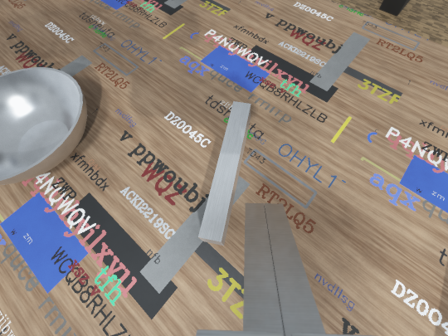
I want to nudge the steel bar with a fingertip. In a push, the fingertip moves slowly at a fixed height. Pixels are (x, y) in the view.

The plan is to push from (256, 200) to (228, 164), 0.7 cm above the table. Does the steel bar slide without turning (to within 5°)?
Yes.
